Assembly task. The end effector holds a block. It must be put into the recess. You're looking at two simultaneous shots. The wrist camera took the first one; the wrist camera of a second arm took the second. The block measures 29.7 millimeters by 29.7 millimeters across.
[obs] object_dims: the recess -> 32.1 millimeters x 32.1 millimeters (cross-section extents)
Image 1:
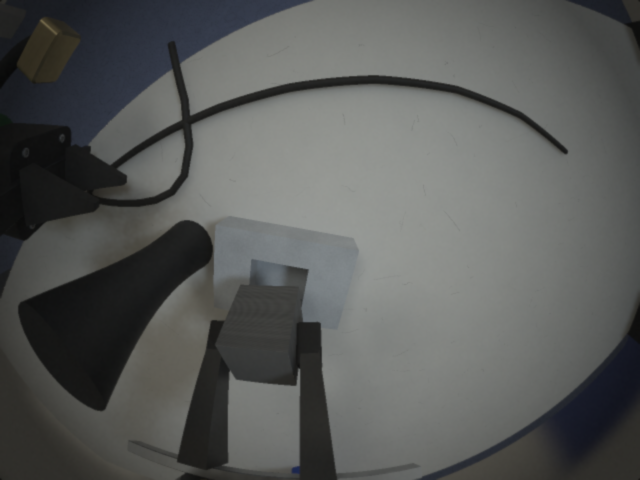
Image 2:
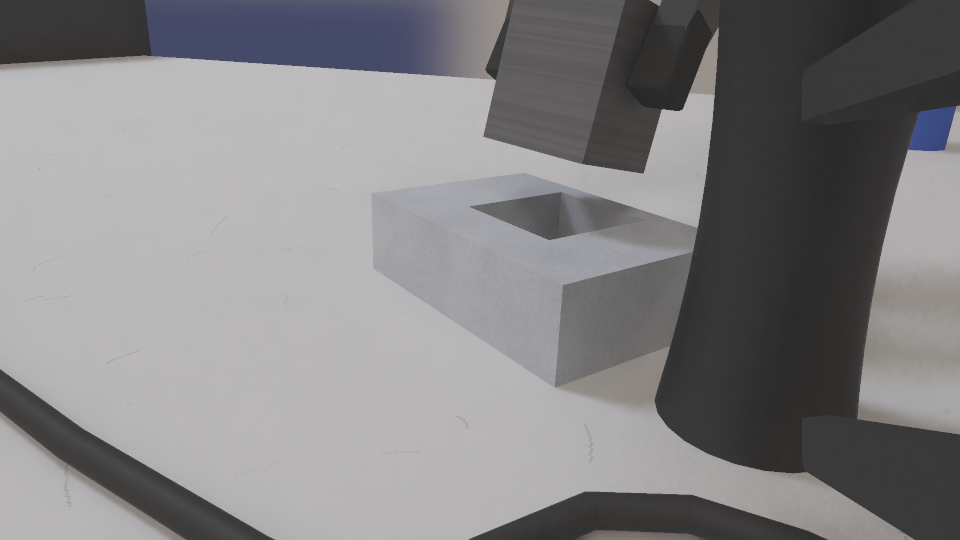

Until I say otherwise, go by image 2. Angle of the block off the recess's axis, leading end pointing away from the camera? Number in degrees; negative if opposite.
-8
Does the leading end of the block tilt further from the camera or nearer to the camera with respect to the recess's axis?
Nearer
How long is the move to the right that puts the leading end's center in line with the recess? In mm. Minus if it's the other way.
-1.1
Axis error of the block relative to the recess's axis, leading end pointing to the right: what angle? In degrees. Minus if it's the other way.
-10
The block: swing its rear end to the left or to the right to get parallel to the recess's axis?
Left
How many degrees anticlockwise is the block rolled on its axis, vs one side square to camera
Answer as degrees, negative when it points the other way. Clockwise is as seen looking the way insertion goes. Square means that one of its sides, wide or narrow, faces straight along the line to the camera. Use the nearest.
-33
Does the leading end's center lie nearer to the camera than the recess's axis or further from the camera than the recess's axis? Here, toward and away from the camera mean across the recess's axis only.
Further
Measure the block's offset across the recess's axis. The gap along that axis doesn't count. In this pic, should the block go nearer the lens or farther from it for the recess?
Nearer
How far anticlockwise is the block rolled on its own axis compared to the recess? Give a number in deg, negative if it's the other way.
13
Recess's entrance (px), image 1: (276,289)
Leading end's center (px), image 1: (273,306)
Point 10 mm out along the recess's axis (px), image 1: (273,298)
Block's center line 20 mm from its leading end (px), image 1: (265,336)
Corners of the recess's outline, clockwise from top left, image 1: (251,258), (308,269), (299,316), (247,306)
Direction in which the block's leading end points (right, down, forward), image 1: [0.05, -0.51, 0.86]
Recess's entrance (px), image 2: (555,213)
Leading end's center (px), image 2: (564,155)
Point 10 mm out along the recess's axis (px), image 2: (558,174)
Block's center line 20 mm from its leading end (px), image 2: (585,74)
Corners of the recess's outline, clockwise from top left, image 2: (468,206), (561,191), (646,220), (549,240)
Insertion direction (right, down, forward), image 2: [-0.03, 0.94, 0.35]
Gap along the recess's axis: 14.5 mm
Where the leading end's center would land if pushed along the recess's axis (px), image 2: (560,211)
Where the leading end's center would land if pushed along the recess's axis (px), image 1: (277,292)
